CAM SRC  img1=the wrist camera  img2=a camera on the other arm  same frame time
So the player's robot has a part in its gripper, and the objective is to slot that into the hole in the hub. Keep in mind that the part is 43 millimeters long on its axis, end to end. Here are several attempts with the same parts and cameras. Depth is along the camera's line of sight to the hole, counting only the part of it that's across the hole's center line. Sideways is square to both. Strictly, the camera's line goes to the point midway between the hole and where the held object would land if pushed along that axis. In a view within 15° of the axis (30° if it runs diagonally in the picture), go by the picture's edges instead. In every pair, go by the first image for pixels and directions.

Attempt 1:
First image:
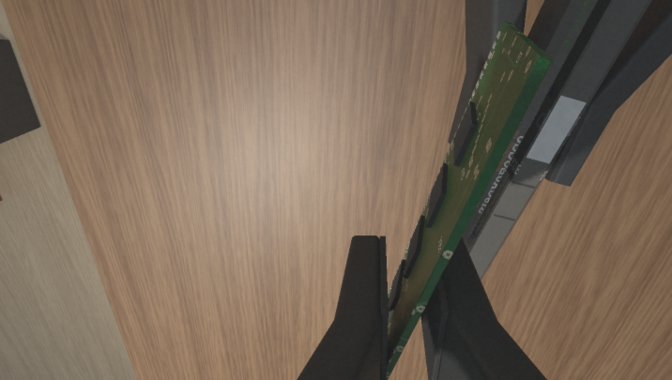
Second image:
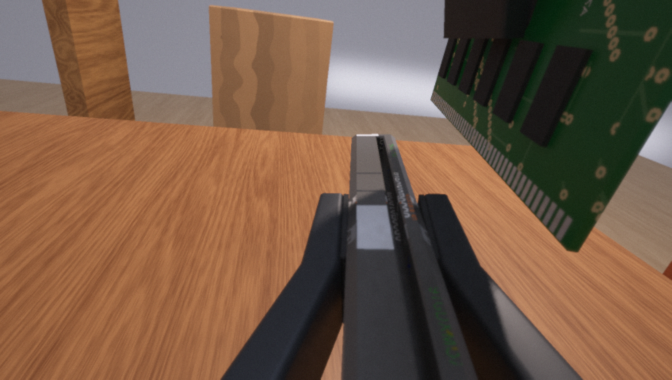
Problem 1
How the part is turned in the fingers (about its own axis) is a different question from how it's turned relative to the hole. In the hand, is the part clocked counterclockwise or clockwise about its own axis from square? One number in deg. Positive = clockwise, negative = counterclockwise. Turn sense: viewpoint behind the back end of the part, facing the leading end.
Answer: 17
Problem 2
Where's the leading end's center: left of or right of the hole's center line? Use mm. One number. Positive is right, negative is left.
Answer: -24.8
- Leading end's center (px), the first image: (423, 216)
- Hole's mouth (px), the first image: (510, 173)
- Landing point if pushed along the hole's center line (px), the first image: (419, 198)
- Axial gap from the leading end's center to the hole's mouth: 9.2 mm

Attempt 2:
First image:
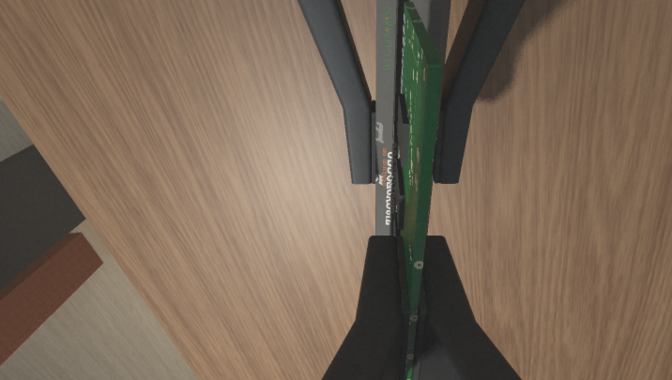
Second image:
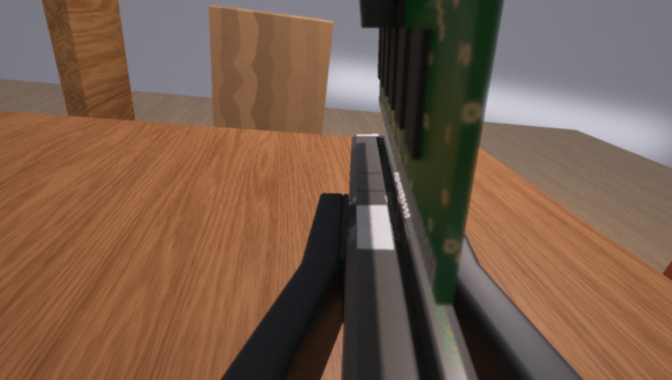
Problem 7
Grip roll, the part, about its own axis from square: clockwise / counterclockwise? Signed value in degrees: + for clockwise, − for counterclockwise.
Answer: 0
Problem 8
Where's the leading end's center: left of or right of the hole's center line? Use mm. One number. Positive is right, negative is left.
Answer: 0.0
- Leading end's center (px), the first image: (398, 208)
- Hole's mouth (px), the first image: (396, 185)
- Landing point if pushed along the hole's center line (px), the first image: (396, 185)
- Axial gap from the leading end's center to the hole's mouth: 11.6 mm

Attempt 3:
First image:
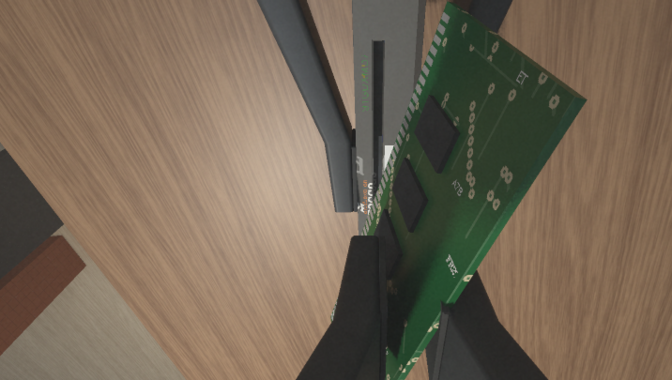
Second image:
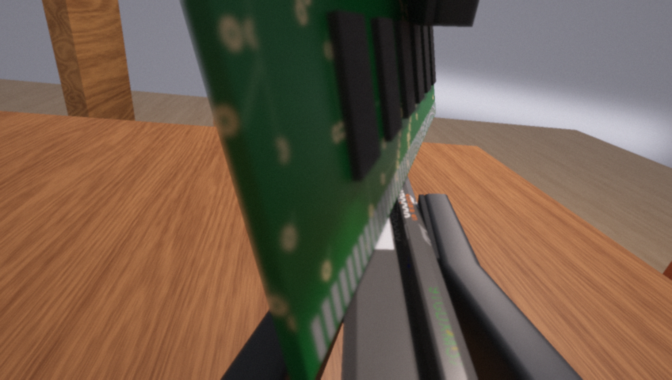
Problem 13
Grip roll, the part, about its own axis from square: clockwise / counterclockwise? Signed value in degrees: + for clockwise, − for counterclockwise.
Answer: 17
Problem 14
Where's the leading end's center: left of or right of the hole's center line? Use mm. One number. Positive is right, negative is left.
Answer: -0.5
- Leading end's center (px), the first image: (375, 202)
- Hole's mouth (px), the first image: (377, 212)
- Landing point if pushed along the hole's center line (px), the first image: (373, 177)
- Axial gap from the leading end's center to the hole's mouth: 12.6 mm

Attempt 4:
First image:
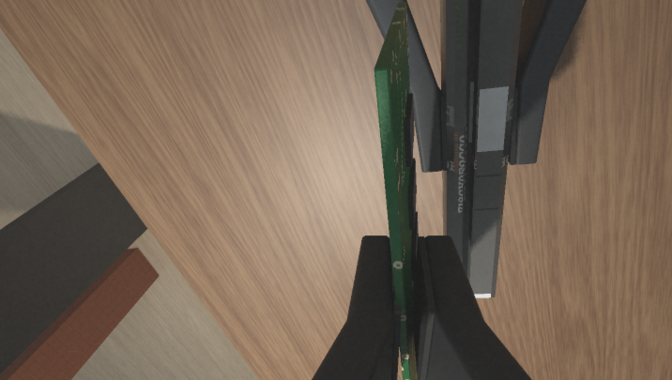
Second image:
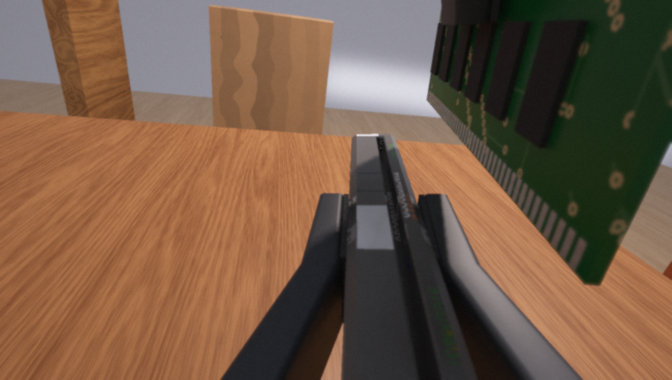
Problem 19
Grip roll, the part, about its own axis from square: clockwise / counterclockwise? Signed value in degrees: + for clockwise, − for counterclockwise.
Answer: -6
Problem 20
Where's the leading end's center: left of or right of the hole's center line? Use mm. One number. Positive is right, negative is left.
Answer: -16.5
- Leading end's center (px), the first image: (412, 207)
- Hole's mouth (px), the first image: (469, 170)
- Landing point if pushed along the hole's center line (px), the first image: (410, 183)
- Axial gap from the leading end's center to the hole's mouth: 12.2 mm

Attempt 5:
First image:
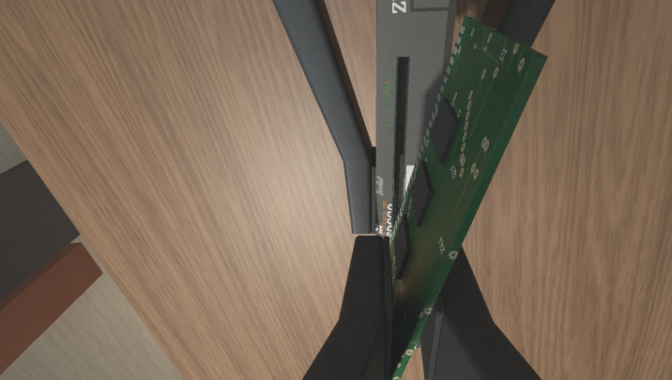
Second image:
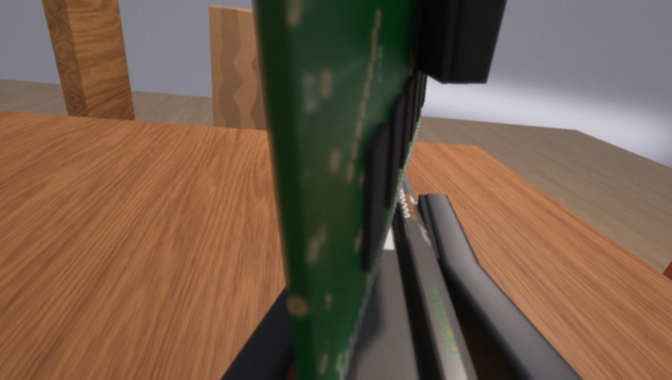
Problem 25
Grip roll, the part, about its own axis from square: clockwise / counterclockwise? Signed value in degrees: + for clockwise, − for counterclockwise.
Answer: 14
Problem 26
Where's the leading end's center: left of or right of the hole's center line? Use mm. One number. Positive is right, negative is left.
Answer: 1.7
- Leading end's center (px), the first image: (401, 213)
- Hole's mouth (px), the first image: (396, 235)
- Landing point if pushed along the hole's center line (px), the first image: (400, 206)
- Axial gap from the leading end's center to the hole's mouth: 3.8 mm
